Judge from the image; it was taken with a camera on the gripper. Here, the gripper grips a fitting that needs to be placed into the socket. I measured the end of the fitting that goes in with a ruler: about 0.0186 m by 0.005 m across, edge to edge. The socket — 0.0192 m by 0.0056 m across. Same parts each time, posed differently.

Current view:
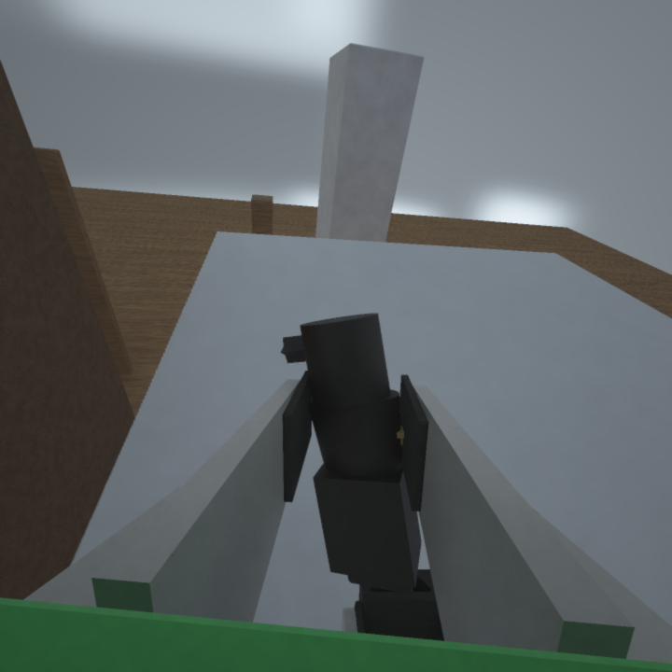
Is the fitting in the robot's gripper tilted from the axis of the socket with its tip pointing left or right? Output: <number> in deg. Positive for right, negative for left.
12

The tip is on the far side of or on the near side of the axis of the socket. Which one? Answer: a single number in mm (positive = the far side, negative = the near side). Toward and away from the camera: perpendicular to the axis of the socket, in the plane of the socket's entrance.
-8.6

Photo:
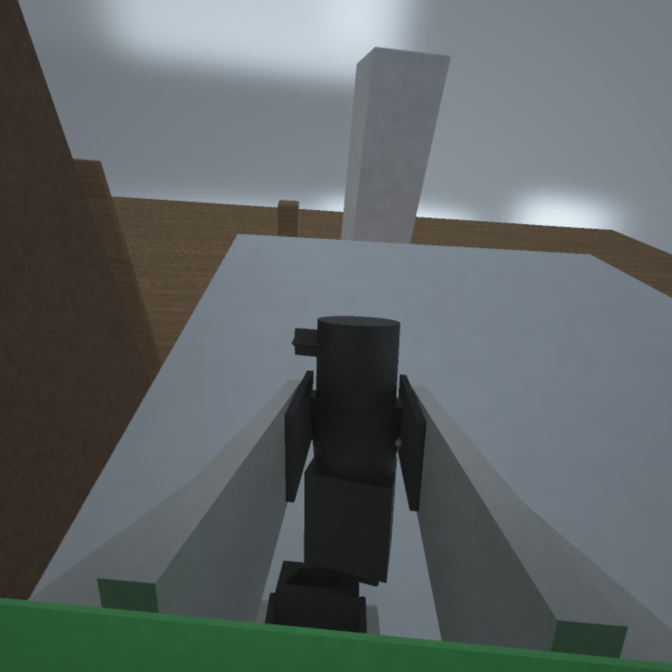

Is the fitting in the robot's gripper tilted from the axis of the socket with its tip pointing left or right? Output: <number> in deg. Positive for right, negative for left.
0

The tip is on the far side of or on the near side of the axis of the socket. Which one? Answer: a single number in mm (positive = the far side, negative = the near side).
2.1
